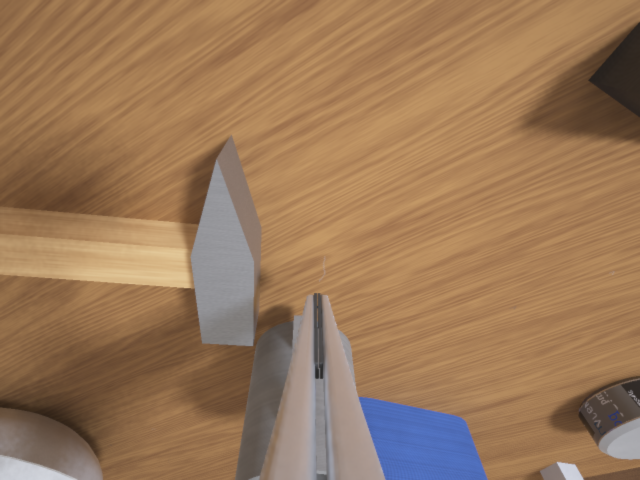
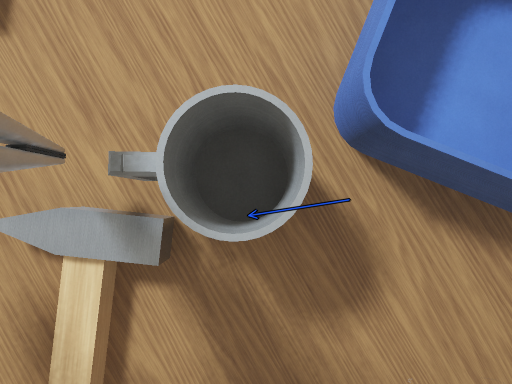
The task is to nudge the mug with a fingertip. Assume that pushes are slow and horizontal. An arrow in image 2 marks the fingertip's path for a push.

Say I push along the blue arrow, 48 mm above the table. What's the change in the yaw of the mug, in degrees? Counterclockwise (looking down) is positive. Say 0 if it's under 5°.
-24
